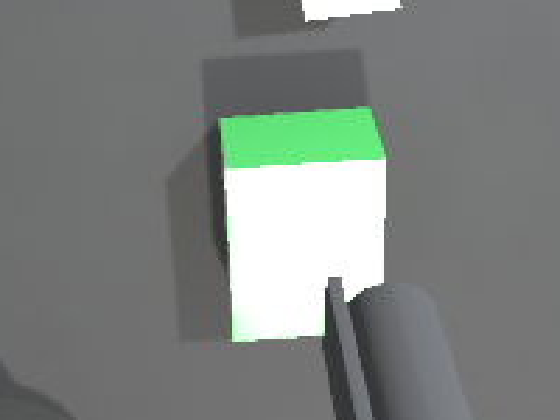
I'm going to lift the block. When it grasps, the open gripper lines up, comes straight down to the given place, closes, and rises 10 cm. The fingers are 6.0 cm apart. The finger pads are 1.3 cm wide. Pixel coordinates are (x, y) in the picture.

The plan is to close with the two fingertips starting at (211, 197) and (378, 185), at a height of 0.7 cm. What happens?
It's held firmly, and lifts cleanly.
